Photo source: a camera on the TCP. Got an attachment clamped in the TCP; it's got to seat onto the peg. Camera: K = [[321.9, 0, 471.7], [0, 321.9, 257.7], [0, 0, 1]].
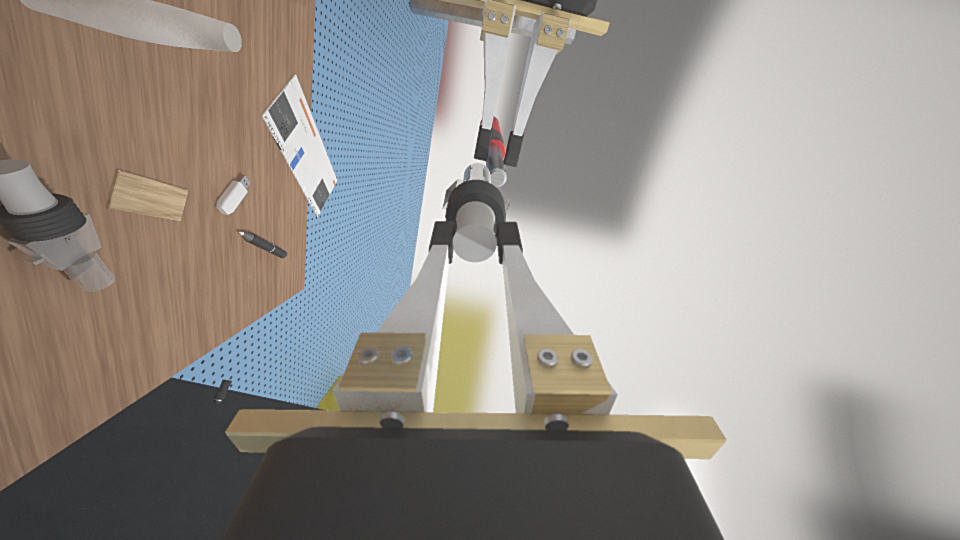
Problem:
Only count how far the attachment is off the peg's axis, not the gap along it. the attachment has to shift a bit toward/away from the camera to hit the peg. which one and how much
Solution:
away, 3.4 mm

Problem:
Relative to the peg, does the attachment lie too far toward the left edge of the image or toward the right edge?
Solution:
It lies too far toward the left edge.

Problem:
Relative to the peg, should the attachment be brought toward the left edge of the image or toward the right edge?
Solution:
It should be brought toward the right edge.

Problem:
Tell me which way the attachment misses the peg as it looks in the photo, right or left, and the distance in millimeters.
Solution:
Left, 13.1 millimeters
